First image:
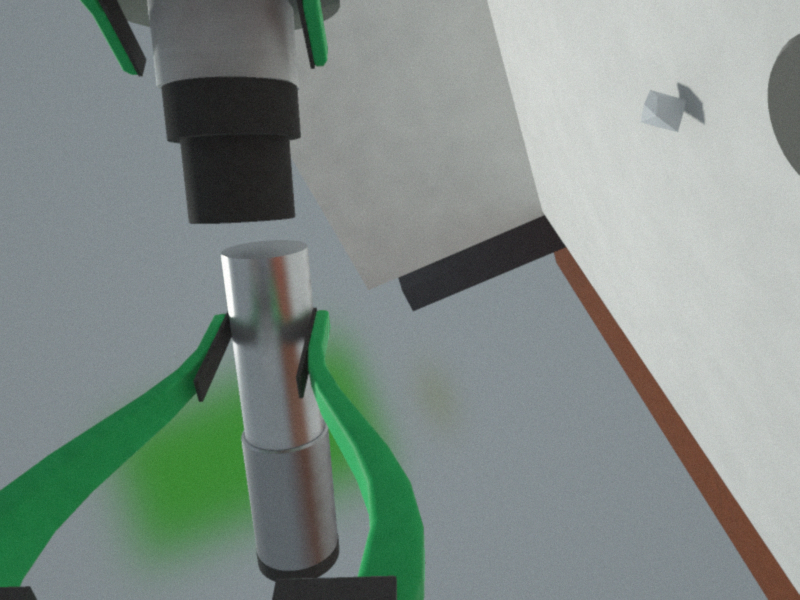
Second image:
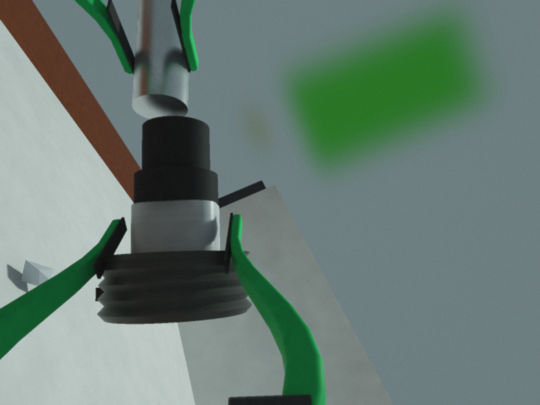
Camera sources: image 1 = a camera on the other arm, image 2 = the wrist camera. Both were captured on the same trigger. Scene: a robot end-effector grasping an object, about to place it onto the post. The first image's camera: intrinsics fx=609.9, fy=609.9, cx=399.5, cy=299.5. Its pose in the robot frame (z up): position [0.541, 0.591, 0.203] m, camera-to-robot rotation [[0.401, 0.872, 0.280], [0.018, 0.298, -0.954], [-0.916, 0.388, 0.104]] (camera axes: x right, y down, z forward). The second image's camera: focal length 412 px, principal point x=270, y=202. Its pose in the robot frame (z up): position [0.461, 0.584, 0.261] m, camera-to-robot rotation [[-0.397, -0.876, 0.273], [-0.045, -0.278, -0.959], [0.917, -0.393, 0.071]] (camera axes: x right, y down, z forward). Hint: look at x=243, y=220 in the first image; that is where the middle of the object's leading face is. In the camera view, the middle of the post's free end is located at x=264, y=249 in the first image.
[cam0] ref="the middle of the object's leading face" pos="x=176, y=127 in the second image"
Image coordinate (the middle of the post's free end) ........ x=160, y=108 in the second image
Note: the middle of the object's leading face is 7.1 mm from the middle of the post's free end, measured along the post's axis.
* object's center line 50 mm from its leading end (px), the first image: x=224, y=18
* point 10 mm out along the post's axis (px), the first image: x=260, y=210
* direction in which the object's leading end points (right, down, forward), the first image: [0.05, 0.98, 0.18]
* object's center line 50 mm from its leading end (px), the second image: x=177, y=247
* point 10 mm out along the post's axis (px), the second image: x=159, y=130
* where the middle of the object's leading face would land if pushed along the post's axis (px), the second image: x=176, y=112
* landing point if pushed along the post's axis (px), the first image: x=246, y=246
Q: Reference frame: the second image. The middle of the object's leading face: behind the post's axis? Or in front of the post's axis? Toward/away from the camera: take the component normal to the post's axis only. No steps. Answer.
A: behind
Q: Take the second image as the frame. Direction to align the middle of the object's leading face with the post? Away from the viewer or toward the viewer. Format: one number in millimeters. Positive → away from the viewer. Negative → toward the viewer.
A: -2
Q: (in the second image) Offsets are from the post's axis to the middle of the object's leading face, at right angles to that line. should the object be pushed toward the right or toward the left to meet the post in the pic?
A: toward the left
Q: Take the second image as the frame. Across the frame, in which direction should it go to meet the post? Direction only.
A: left
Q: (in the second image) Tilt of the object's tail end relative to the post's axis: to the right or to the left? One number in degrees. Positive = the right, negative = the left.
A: 2
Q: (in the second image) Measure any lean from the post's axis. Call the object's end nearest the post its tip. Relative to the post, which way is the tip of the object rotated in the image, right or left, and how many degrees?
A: Left, 2 degrees
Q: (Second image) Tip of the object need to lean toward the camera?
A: No
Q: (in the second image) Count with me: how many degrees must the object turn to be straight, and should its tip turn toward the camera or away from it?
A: 7 degrees, away from the camera.
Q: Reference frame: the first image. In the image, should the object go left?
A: No
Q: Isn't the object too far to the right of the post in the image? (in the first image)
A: No
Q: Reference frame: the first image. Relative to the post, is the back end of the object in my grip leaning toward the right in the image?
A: Yes
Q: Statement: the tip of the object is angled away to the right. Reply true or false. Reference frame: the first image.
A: false
